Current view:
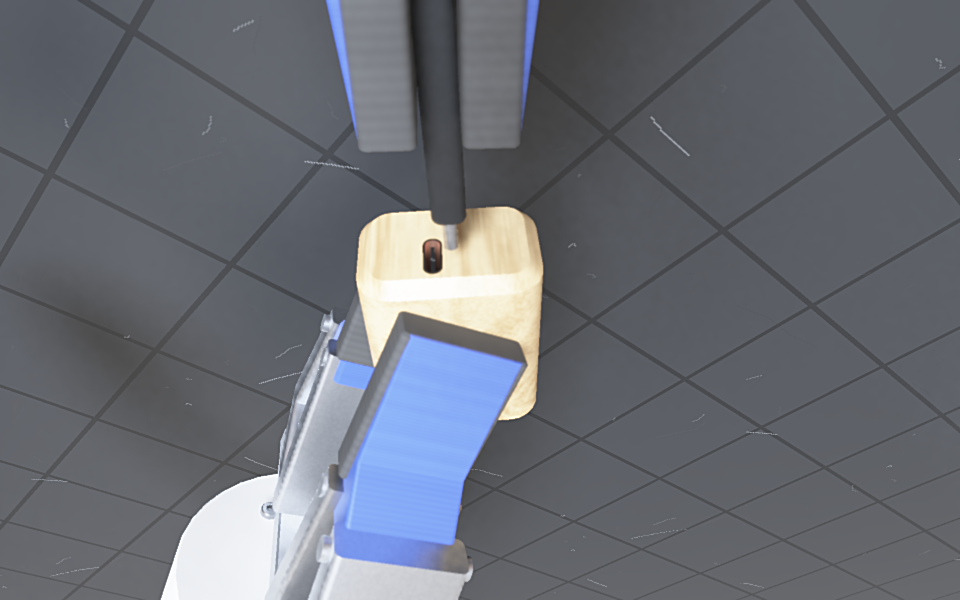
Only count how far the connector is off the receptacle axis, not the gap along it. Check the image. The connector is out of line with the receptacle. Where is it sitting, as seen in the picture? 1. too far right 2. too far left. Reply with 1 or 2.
1

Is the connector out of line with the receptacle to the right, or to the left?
right

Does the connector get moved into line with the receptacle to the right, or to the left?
left
